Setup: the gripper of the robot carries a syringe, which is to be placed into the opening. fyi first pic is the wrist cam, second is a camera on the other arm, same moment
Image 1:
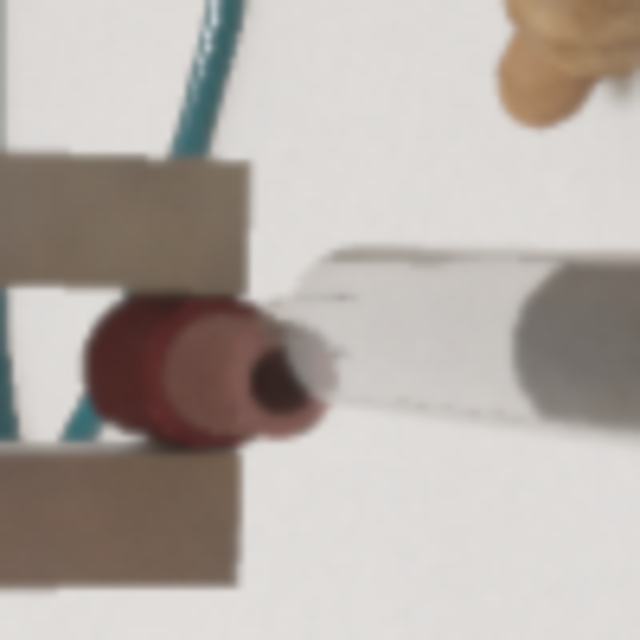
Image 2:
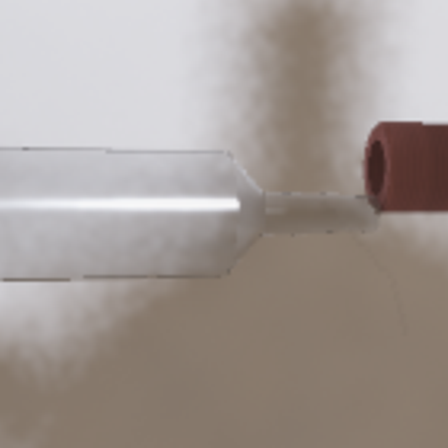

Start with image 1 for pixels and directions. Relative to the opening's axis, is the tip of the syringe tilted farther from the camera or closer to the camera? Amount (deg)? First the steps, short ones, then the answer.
If it were straight, the syringe would be seen about 23° from end-on
It's seen about 23° from end-on
Its tail end leans 23 - 23 = 0°
Answer: 0°

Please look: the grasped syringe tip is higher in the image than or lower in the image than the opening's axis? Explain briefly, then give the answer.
Tip at (280, 320), opening at (283, 380)
Gap along the axis ≈ 0.2 mm
Pushed straight in, it lands at (279, 320)
Its miss has a component of 59.9 px up in the image
Scale that way ≈ 15.05 px/mm
Offset = 59.9 / 15.05 = 4.0 mm
Answer: higher

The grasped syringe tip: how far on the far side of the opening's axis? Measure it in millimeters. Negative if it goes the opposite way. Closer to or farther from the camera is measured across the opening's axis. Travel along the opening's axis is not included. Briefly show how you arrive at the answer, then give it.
Image 1: tip at (280, 320), opening at (283, 380)
Image 2: tip at (374, 213), opening at (376, 167)
Let g be the gap along the axis, d the offset away from image 1's camera, and s the offset downward in image 1
s ≈ -4.0 mm
In image 1 it looks -0.8 mm out along the axis: 0.39 g + 0.92 d + 0.03 s = -0.8
In image 2 it looks 0.0 mm out along the axis: 0.95 g + 0.31 d - 0.04 s = 0.0
Solving: g = 0.1 mm, d = -0.8 mm
Answer: -0.8
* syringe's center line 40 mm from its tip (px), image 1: (578, 345)
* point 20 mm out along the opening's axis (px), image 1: (415, 397)
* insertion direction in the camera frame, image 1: [-0.62, -0.02, 0.79]
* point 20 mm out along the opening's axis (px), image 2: (138, 164)
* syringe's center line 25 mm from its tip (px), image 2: (69, 213)
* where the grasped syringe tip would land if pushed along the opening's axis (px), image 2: (376, 213)
